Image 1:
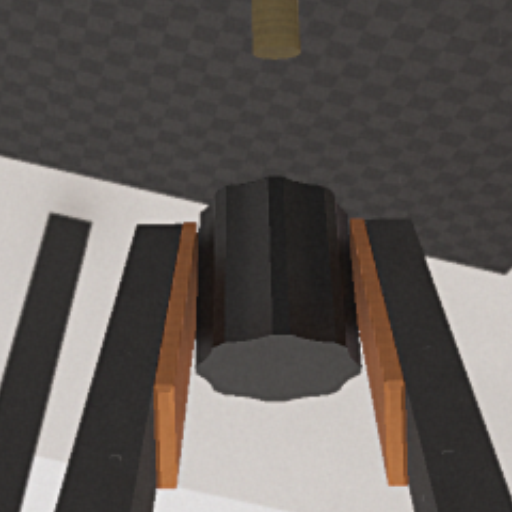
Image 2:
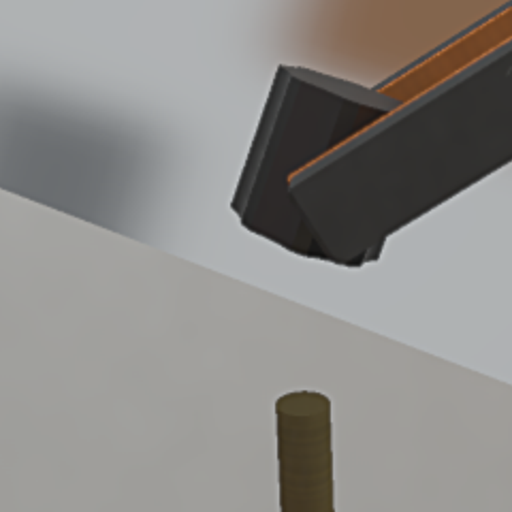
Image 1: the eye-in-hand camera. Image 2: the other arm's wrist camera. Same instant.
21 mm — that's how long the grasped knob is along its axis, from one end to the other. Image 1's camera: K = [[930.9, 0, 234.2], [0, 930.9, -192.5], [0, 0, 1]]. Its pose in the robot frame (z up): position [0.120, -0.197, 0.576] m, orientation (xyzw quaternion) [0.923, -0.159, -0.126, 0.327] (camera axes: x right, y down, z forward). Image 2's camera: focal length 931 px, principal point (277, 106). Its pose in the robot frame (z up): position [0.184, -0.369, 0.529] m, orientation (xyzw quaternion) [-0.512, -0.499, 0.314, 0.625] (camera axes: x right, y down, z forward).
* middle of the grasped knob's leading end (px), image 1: (273, 214)
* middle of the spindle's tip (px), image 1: (276, 52)
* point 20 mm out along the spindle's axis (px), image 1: (281, 186)
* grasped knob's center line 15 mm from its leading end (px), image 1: (276, 323)
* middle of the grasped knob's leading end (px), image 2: (303, 233)
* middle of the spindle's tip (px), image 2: (302, 403)
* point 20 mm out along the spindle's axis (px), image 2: (297, 264)
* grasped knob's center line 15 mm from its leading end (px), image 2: (340, 131)
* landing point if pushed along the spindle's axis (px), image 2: (310, 398)
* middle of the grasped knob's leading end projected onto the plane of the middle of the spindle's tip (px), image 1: (267, 51)
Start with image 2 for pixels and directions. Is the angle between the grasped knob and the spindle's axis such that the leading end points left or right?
left
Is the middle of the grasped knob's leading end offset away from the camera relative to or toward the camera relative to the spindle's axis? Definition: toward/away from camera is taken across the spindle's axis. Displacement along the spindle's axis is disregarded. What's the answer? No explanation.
away
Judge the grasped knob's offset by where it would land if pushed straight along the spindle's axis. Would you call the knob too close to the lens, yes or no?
No
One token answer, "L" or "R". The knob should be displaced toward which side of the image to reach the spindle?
L
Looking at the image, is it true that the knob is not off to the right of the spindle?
No
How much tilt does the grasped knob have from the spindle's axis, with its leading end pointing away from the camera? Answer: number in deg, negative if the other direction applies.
1
